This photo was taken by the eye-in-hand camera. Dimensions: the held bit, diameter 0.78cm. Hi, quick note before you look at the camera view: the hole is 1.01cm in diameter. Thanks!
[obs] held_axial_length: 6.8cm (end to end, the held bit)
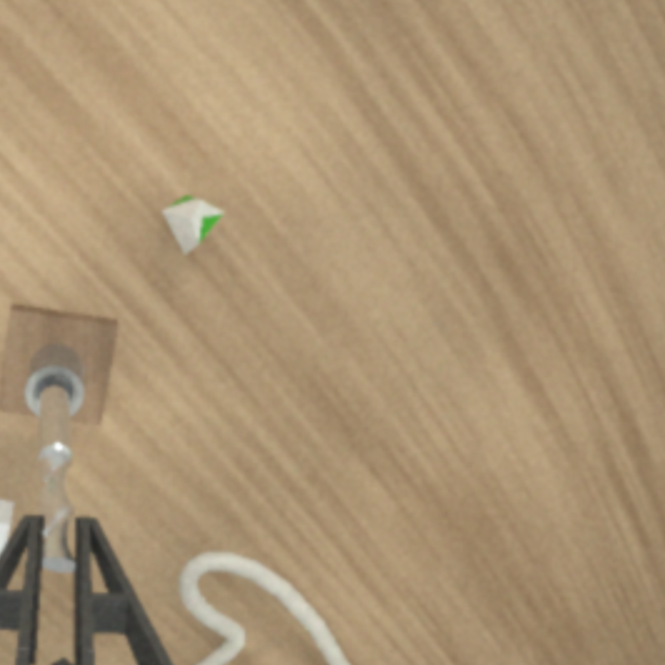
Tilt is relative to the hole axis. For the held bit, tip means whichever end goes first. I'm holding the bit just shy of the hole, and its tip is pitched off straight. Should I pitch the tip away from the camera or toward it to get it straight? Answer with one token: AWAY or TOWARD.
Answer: AWAY
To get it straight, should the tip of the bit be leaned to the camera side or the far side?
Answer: Lean it 6° to the far side.
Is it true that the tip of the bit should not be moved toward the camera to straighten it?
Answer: Yes
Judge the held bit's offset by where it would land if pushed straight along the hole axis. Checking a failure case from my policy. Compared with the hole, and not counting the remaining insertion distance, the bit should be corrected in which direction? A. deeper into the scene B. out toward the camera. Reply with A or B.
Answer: A
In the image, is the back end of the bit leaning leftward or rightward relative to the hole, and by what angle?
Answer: Rightward, 3°
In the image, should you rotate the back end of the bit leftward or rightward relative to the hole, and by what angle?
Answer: Leftward, 3°
